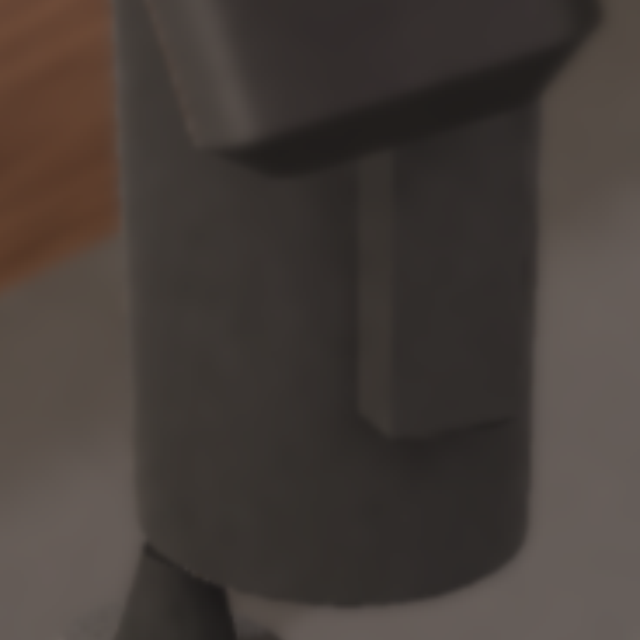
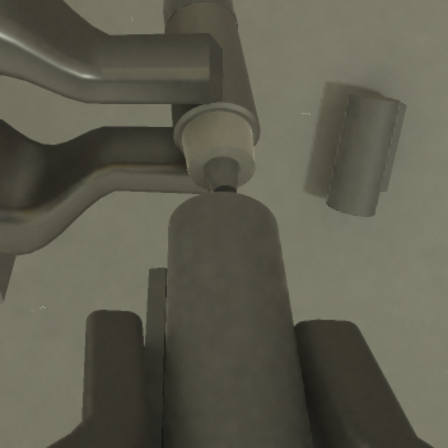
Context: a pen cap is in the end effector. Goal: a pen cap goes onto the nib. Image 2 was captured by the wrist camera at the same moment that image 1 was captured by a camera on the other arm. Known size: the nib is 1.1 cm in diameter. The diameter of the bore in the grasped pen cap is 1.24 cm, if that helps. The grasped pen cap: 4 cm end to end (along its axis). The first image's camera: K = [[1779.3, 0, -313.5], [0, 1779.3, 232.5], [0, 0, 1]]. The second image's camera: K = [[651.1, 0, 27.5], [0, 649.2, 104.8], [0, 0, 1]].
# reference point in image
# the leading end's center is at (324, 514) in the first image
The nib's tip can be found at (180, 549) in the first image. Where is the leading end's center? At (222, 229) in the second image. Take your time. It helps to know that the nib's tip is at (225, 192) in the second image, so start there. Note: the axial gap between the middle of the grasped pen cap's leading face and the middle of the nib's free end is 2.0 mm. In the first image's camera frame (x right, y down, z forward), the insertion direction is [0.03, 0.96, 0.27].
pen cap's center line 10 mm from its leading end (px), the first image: (322, 295)
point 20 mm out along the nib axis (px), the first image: (200, 97)
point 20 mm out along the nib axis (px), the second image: (243, 313)
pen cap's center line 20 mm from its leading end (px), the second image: (229, 344)
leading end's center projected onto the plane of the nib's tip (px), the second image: (220, 218)
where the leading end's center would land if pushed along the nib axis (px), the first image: (321, 556)
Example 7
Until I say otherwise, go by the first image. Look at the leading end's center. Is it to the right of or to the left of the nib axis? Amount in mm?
5.8 mm right
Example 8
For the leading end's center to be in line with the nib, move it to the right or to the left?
left
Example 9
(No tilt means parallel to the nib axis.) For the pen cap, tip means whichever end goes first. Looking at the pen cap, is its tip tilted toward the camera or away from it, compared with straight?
away
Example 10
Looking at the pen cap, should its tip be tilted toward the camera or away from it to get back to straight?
toward
